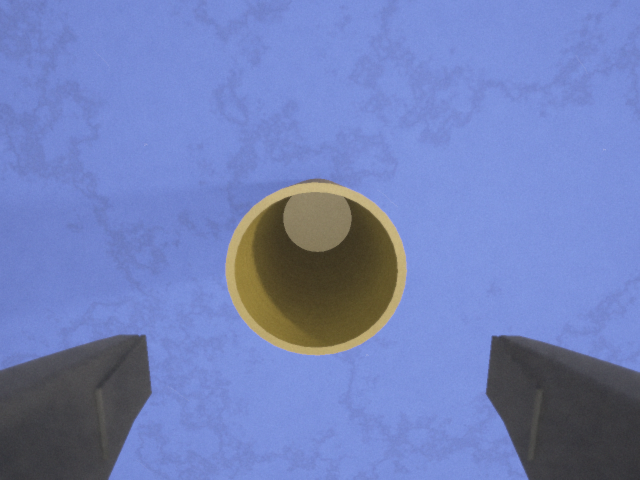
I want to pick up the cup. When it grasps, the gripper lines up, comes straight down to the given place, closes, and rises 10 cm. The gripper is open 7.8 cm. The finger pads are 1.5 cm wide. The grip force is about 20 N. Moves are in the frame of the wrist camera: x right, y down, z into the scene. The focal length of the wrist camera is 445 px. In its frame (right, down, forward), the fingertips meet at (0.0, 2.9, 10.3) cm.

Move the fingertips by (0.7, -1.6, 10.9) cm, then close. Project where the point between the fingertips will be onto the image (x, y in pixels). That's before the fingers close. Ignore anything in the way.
(335, 266)

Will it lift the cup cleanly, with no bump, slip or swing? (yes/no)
no
